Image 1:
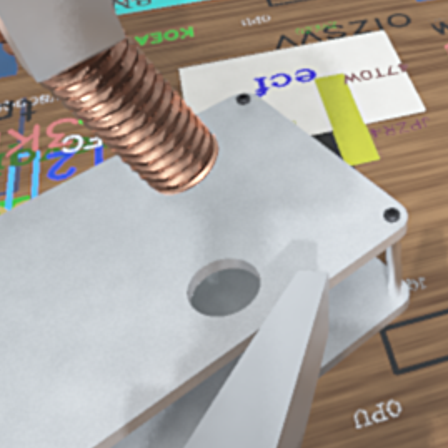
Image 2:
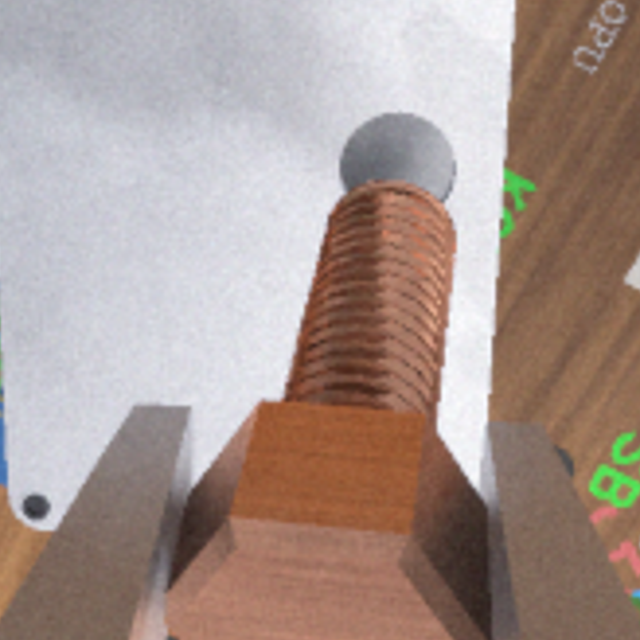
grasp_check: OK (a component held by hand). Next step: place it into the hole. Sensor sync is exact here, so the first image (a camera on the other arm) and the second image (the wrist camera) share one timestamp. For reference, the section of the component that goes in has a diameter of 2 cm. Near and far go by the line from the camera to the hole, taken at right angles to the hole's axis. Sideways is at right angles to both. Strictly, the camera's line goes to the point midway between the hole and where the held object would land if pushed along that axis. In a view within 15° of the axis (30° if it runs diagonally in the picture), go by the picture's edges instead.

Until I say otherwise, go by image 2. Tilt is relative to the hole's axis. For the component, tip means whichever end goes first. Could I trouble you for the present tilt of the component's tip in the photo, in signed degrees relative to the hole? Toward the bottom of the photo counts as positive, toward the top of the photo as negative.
-18.5°

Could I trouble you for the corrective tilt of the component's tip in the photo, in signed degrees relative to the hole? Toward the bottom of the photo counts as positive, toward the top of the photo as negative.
+18.5°

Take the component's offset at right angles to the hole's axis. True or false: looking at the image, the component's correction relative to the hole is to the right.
True

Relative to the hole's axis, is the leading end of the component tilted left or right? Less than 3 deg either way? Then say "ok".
right
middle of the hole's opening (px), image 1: [224, 286]
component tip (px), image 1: [184, 163]
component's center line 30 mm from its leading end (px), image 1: [104, 79]
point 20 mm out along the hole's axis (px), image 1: [208, 241]
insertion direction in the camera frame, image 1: [0.01, 0.69, 0.73]
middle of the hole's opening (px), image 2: [397, 170]
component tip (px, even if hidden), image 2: [391, 233]
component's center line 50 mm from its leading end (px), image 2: [348, 470]
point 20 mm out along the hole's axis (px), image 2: [400, 197]
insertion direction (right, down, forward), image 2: [0.02, -0.31, 0.95]
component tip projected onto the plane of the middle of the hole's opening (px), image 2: [387, 163]
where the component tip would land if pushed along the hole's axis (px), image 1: [223, 280]
